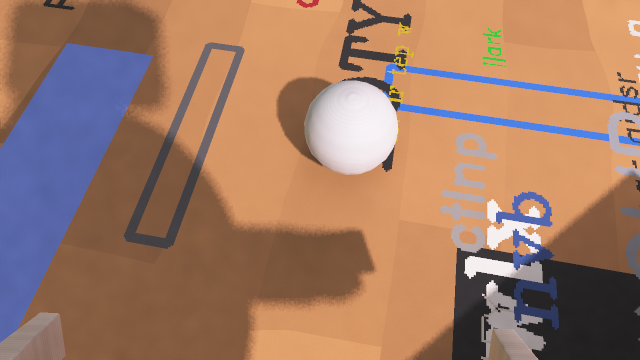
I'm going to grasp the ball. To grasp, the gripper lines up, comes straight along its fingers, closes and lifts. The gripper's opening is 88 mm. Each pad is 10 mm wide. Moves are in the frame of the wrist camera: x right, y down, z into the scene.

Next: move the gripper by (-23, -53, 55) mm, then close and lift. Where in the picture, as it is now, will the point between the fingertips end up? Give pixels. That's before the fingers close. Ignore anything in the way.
(221, 119)

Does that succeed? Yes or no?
No

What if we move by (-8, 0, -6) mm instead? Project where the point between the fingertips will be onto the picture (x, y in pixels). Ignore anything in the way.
(229, 353)
